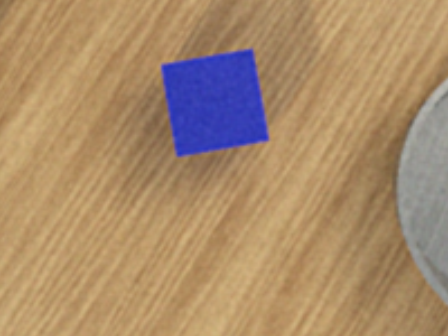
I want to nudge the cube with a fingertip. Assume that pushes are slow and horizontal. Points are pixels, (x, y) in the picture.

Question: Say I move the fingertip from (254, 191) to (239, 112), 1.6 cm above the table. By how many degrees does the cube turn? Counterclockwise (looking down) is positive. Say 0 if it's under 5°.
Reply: 21
